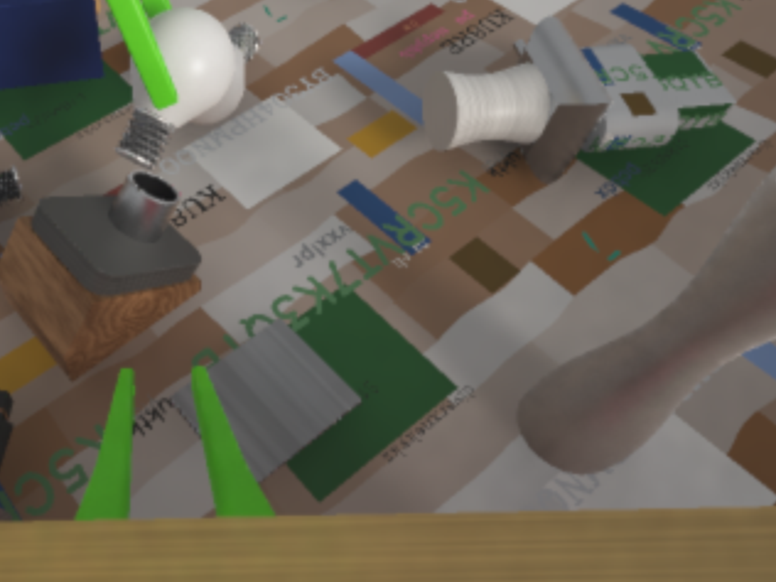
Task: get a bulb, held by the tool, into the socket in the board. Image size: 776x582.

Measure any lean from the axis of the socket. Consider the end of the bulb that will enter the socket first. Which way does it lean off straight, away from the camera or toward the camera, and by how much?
Toward the camera, 27.8°

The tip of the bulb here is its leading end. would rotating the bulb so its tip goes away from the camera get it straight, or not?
yes

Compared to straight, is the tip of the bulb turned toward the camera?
Yes

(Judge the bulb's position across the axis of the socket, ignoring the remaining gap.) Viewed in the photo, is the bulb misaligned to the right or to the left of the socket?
Left

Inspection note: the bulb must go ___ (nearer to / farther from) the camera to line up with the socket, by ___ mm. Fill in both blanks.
Farther from, 3.6 mm

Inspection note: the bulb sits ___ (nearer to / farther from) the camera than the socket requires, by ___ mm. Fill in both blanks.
Nearer to, 3.6 mm
